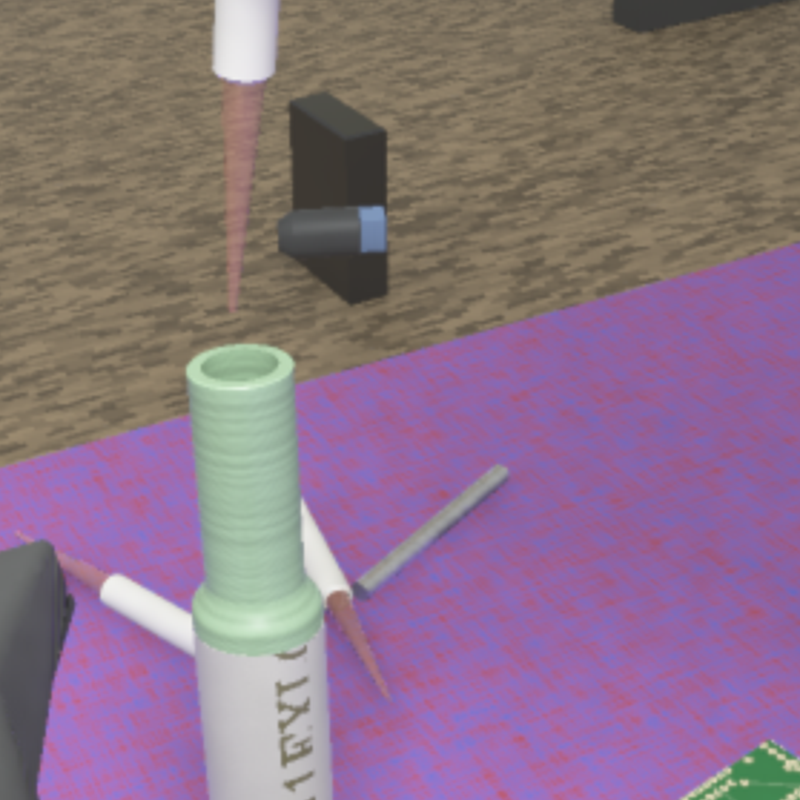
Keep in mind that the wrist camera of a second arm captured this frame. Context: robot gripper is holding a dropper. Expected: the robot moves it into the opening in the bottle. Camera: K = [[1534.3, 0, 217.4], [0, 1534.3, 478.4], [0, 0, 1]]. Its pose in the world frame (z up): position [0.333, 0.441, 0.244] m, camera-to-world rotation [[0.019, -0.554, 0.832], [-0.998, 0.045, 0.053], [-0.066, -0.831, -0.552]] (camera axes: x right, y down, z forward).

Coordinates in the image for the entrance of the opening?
(239, 365)
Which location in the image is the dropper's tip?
(232, 311)
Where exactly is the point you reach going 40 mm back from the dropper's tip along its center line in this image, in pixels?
(243, 89)
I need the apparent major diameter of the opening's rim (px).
78 px
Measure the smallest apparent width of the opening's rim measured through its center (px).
32 px
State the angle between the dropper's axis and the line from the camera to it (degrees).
58.1°
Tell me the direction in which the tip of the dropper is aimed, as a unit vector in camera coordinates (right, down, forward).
[-0.04, 0.79, 0.62]
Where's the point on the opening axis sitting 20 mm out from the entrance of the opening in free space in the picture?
(231, 255)
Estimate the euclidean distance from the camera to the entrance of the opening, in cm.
26.7 cm
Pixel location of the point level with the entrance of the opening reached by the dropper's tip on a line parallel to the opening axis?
(236, 366)
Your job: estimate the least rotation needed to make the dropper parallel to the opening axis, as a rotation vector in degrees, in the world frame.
[-6, 10, 0]
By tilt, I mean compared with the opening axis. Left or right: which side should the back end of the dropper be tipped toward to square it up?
Left
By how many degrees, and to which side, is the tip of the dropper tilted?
5.9° to the left
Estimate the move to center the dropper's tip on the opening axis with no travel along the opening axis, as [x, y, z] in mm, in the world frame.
[0.7, -0.6, -0.1]
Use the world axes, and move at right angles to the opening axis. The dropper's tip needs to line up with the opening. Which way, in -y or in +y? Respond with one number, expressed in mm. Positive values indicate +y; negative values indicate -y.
-1
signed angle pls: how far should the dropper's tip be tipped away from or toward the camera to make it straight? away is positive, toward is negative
-10.0°
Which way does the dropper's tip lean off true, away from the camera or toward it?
Away
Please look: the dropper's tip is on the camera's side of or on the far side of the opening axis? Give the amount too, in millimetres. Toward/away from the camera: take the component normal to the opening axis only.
camera's side, 1 mm
